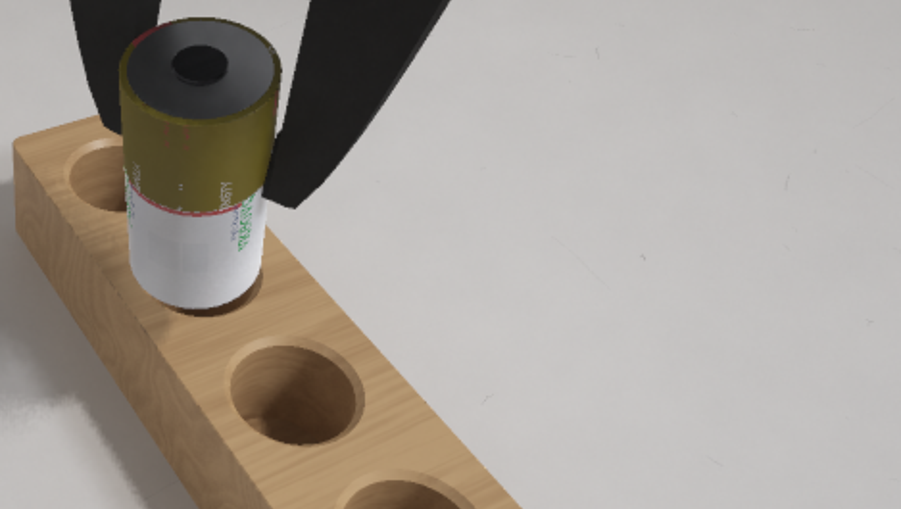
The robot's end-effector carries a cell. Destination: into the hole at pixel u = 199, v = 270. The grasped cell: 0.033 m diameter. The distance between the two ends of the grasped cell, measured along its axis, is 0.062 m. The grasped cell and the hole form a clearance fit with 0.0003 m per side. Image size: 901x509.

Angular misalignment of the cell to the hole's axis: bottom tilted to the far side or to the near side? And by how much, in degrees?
Far side, 8°
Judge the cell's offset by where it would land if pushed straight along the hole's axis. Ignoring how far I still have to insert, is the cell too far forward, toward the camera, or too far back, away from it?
It's too far forward.
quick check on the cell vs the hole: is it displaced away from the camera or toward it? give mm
toward the camera, 28 mm
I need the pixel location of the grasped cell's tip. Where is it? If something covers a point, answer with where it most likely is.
[195, 256]
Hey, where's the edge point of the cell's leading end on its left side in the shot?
[130, 250]
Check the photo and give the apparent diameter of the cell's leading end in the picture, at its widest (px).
131 px
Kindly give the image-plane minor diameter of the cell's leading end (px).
101 px
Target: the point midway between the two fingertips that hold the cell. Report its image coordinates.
[199, 164]
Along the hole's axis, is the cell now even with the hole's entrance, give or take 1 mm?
No
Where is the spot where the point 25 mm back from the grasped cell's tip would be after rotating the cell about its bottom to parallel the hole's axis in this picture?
[205, 180]
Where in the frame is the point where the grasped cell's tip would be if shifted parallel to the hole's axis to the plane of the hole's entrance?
[183, 340]
